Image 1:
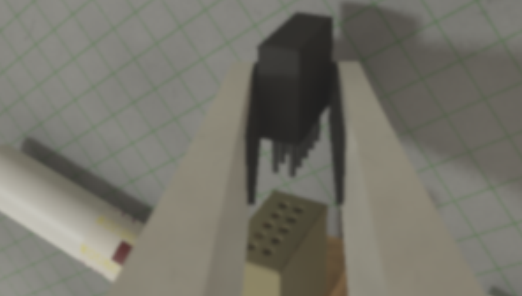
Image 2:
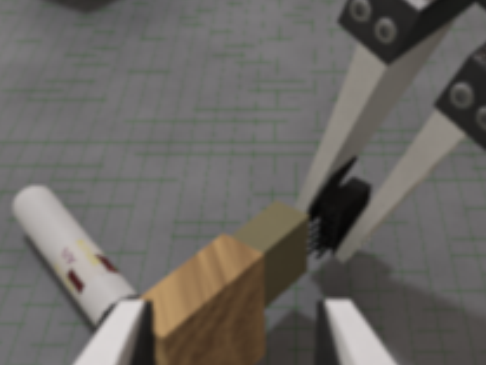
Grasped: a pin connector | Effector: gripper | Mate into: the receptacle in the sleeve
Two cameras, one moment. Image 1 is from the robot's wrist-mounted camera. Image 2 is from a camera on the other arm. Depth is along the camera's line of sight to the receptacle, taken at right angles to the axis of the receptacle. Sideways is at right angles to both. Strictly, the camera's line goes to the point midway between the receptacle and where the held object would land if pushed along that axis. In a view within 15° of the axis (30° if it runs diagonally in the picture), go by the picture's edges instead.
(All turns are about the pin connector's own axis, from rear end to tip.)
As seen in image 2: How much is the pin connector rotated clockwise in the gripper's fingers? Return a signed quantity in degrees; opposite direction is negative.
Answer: -22
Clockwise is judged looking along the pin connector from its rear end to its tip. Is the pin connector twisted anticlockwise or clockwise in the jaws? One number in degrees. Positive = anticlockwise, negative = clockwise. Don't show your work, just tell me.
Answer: -22
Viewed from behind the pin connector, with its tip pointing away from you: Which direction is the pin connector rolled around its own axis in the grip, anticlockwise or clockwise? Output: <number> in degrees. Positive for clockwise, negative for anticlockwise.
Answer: +22
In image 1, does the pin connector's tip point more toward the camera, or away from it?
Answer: Away
